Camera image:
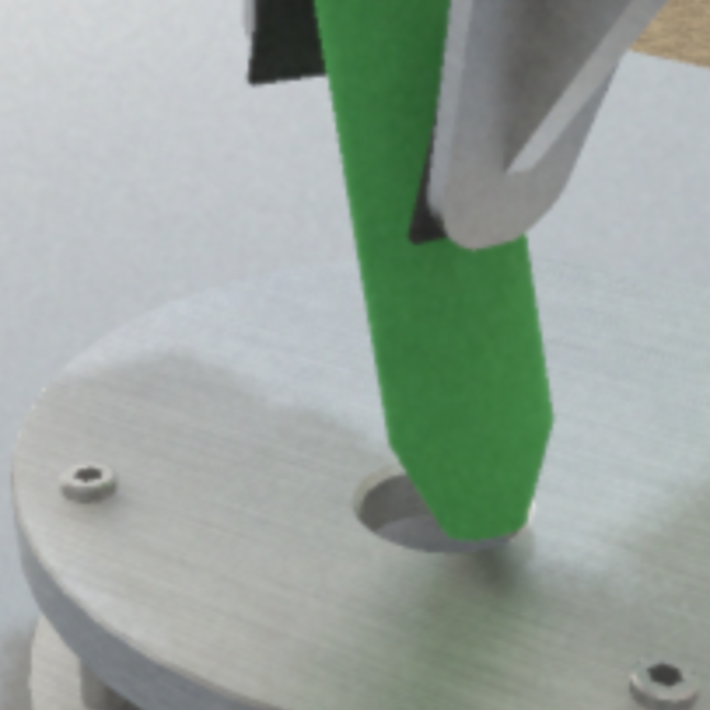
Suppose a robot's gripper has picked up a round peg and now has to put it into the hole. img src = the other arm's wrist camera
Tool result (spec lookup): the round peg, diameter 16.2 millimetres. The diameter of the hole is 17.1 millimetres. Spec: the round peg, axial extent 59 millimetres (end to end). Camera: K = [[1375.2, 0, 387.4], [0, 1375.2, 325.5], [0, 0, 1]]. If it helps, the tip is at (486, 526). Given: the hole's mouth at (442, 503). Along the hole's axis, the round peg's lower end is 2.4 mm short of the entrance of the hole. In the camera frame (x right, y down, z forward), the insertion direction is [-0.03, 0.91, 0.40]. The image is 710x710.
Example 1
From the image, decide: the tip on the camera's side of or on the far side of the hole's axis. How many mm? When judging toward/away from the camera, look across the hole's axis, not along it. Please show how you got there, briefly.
Tip at (486, 526), hole at (442, 503)
Gap along the axis ≈ 2.4 mm
Pushed straight in, it lands at (484, 547)
Its miss has a component of 41.9 px towards the camera
Scale that way ≈ 5.28 px/mm
Offset = 41.9 / 5.28 = 7.9 mm
=> camera's side, 7.9 mm

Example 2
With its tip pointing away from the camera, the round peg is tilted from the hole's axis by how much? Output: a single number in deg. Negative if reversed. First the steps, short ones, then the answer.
If it were straight, the round peg would be seen about 58° from end-on
It's seen about 74° from end-on
Its top leans 74 - 58 = 16° away from the camera, so its tip points towards the camera
=> -16

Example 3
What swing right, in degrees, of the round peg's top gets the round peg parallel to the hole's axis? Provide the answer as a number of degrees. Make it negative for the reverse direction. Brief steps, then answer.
Tip at (486, 526)
30 mm back along its center line: (438, 222)
If it were straight, that would be at (505, 237)
The difference has a component of 68.2 px left
At about 10.93 px/mm, that's 68.2 / 10.93 = 6.2 mm
Its top leans asin(6.2 / 30) = 12° that way, so its tip points right
=> 12

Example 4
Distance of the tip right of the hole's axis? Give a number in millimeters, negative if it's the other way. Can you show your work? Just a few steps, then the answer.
Tip at (486, 526), hole at (442, 503)
Gap along the axis ≈ 2.4 mm
Pushed straight in, it lands at (484, 547)
Its miss has a component of 44.2 px right
Scale that way ≈ 9.93 px/mm
Offset = 44.2 / 9.93 = 4.5 mm
=> 4.5

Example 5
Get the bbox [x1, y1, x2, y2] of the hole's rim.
[361, 462, 525, 548]

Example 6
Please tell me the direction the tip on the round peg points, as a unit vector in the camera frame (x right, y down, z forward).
[0.16, 0.98, 0.13]

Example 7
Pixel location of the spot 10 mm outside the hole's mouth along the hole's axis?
(447, 417)

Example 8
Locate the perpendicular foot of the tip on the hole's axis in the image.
(443, 482)
